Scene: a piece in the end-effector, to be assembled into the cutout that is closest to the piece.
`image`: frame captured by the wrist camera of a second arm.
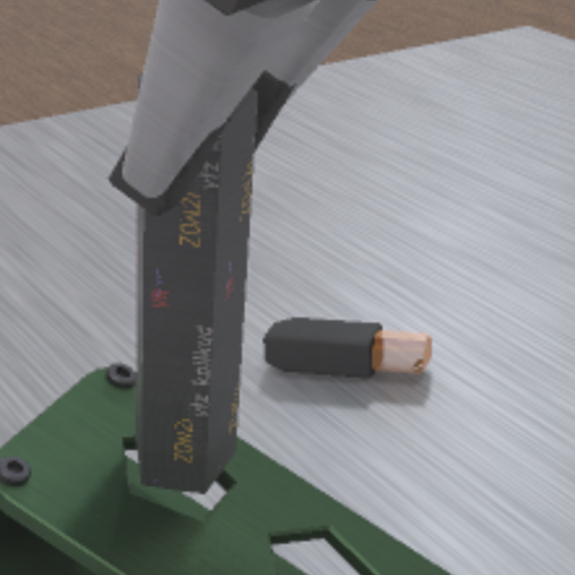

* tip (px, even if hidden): (182, 461)
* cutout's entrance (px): (176, 472)
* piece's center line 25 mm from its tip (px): (185, 366)
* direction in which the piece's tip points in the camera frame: [-0.10, 0.79, 0.61]
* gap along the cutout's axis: 0.29 cm
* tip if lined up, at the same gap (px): (181, 461)
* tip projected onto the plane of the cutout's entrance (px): (176, 472)

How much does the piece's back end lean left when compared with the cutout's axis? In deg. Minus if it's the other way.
16.5

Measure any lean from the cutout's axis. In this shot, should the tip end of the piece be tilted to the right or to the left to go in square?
It should be tilted to the left.

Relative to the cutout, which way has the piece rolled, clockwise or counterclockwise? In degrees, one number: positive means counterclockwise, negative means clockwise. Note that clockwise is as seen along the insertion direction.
0.0

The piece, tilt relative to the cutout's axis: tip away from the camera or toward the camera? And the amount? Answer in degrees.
12.1° away

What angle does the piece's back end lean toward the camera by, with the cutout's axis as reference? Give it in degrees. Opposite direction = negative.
12.1
